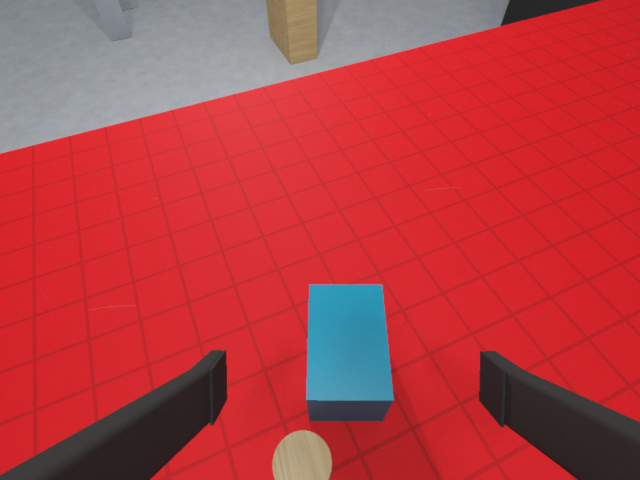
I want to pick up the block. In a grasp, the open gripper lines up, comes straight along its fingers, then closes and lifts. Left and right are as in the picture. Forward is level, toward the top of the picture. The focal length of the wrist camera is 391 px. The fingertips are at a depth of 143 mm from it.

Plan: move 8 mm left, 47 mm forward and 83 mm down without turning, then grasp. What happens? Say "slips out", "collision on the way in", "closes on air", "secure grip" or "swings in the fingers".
secure grip

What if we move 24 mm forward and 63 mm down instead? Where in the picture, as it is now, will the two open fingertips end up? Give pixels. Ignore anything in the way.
[257, 365] and [430, 366]
